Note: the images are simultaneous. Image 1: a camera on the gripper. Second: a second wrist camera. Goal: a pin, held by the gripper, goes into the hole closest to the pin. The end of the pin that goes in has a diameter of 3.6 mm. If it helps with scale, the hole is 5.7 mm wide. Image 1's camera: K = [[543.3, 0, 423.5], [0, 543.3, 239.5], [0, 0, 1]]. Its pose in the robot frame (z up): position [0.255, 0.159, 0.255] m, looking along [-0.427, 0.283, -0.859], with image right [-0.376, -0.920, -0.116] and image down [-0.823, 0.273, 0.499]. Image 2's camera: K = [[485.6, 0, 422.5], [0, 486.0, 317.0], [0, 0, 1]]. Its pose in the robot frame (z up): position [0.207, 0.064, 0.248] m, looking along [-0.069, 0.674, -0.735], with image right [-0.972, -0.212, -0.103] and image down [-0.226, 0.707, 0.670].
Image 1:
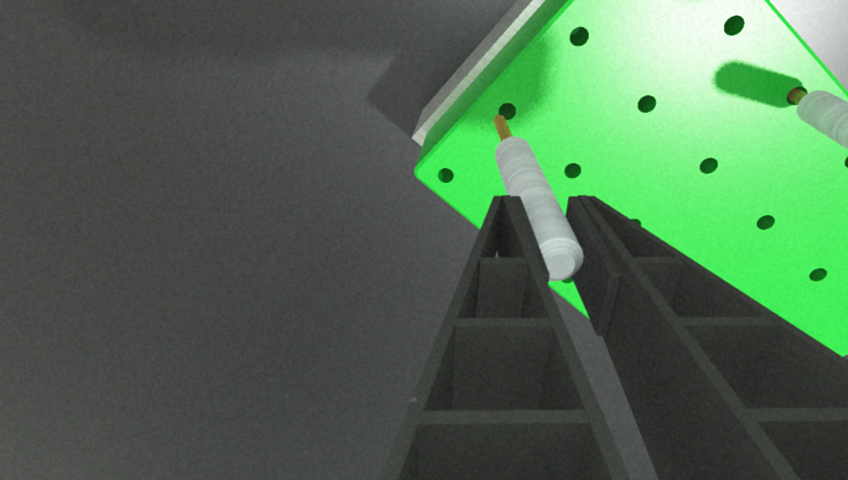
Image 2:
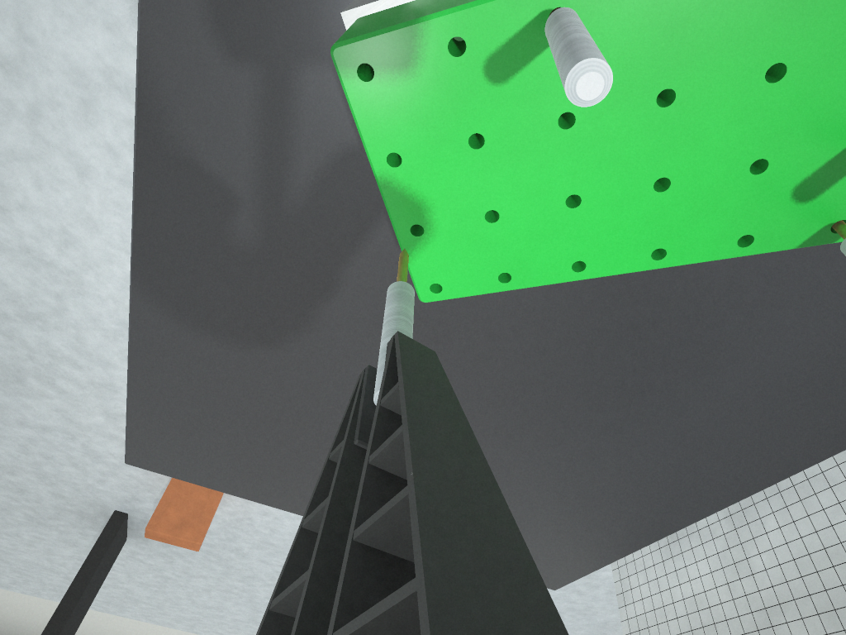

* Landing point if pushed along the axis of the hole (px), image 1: (497, 104)
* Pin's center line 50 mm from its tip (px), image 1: (526, 185)
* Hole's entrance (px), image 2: (417, 230)
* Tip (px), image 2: (404, 249)
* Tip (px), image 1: (497, 115)
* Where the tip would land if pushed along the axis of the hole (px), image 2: (408, 233)
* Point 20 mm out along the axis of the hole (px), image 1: (508, 131)
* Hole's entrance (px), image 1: (507, 111)

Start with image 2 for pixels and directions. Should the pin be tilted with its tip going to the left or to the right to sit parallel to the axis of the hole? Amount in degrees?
Right, 4.0 deg

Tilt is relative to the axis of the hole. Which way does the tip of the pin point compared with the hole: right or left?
Left
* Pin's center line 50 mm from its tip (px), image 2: (397, 327)

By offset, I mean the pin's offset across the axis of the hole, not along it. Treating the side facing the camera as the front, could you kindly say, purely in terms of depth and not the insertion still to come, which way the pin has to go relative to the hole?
Toward the front
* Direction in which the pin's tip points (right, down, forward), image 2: [0.01, -0.60, 0.80]
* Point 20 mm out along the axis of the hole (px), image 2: (411, 259)

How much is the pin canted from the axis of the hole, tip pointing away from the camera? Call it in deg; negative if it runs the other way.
6.7
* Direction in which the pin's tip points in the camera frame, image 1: [-0.02, -0.52, 0.86]

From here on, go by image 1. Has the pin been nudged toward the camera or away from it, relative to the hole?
Toward it

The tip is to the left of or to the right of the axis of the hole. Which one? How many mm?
Left, 3.2 mm
